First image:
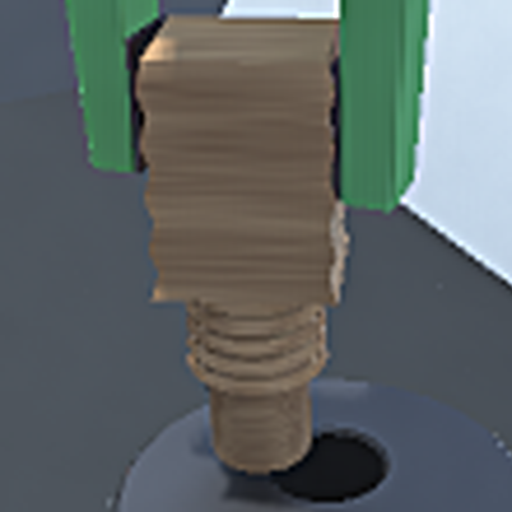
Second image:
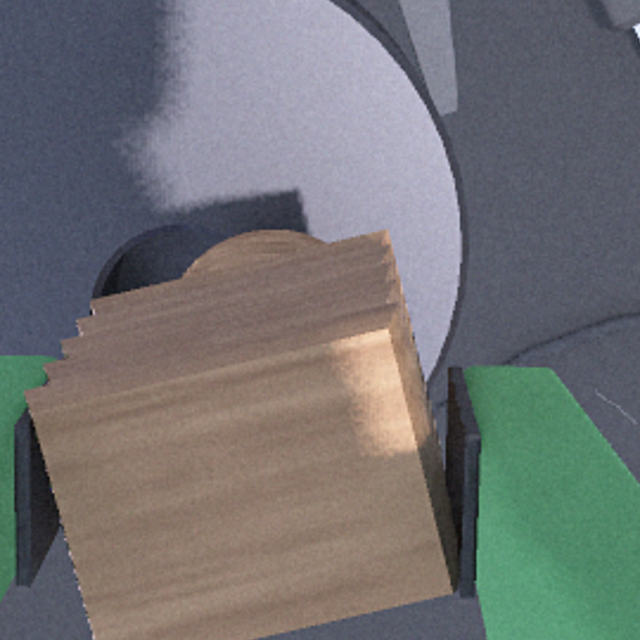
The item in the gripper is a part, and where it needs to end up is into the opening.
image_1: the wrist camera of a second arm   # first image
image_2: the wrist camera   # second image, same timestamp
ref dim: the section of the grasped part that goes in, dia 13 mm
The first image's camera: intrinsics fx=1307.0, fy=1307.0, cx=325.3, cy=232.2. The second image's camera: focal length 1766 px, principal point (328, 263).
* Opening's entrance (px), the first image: (327, 463)
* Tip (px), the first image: (261, 442)
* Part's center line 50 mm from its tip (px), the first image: (245, 80)
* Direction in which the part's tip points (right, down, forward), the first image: [0.01, 0.89, 0.46]
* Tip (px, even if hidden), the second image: (280, 305)
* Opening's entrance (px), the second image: (182, 316)
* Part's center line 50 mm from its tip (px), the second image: (248, 477)
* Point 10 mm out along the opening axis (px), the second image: (171, 341)
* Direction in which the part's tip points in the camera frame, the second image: [0.01, -0.17, 0.98]
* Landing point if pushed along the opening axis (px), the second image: (281, 300)
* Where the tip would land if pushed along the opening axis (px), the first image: (262, 457)
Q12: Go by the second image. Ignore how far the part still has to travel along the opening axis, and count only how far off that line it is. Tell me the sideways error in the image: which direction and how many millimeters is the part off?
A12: Right, 8.5 mm
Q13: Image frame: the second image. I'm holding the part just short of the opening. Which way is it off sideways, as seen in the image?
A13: Right.
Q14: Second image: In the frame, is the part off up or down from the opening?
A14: up
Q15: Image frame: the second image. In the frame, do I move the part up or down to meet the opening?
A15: down
